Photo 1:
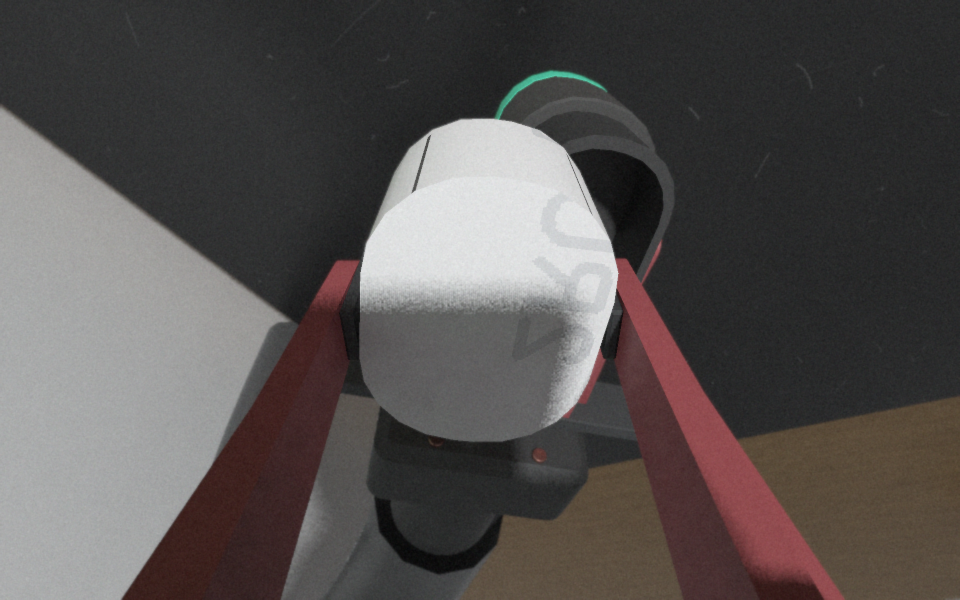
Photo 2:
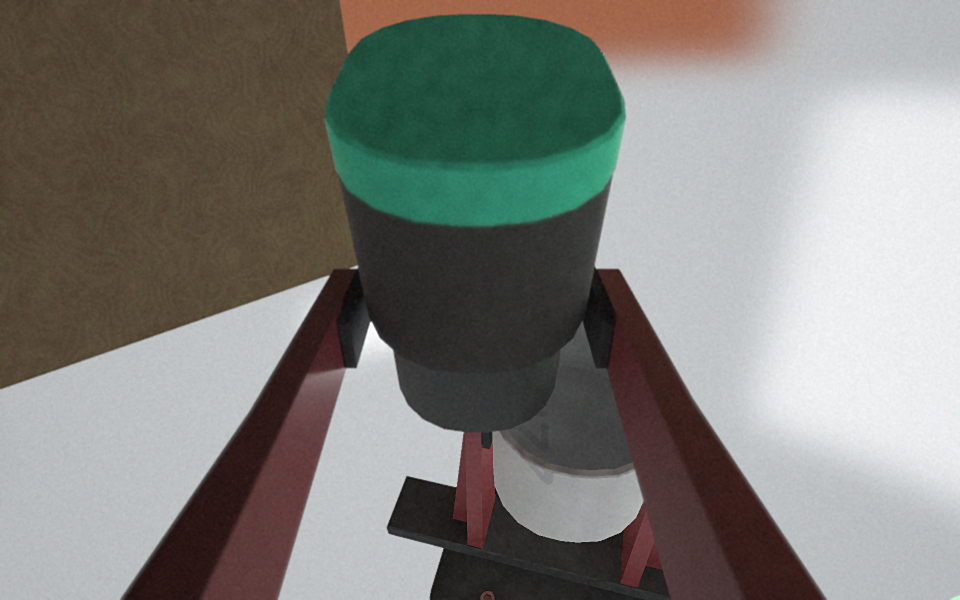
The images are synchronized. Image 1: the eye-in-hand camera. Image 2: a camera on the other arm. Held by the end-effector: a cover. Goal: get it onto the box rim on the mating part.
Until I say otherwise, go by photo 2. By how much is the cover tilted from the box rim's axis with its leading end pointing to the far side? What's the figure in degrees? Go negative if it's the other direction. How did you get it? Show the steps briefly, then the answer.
Leading end at (578, 375)
20 mm back along its center line: (570, 427)
If it were straight, that would be at (568, 424)
The difference has a component of 2.3 px to the near side
At about 3.47 px/mm, that's 2.3 / 3.47 = 0.7 mm
Its back end leans asin(0.7 / 20) = 2° that way, so its leading end points to the far side
So: 2
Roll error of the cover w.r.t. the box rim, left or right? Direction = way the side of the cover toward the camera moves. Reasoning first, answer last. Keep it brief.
Across its leading end, its midline runs from (495, 369) to (665, 381)
Matched to the box rim, that would run from (494, 376) to (663, 374)
So it's rolled about 6° left
So: Left
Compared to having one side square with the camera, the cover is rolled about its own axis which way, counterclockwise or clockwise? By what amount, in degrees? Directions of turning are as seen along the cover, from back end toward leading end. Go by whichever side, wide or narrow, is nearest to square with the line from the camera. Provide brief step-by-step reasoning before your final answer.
Across its leading end, its midline runs from (495, 369) to (665, 381)
Square to the camera, that would run from (496, 361) to (665, 391)
So it's rolled about 8° clockwise
So: Clockwise, 8°
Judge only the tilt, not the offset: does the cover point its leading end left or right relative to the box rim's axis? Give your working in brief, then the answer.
Leading end at (578, 375)
20 mm back along its center line: (570, 427)
If it were straight, that would be at (568, 424)
The difference has a component of 2.6 px right
At about 4.07 px/mm, that's 2.6 / 4.07 = 0.6 mm
Its back end leans asin(0.6 / 20) = 2° that way, so its leading end points left
So: Left
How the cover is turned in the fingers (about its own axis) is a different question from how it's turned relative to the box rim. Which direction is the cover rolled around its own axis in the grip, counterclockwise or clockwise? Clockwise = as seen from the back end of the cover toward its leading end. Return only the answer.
Clockwise
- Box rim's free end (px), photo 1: (585, 239)
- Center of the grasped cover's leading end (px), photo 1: (482, 245)
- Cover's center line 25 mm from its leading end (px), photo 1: (482, 317)
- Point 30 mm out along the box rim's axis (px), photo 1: (621, 315)
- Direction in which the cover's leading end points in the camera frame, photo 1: [0.00, -0.55, 0.84]
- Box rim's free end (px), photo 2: (477, 342)
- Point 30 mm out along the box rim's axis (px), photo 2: (477, 419)
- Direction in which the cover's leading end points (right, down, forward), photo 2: [-0.03, -0.74, -0.68]
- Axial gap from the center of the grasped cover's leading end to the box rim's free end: 8.3 mm
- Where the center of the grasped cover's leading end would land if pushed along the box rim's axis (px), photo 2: (583, 351)
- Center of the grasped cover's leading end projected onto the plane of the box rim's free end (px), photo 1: (480, 228)
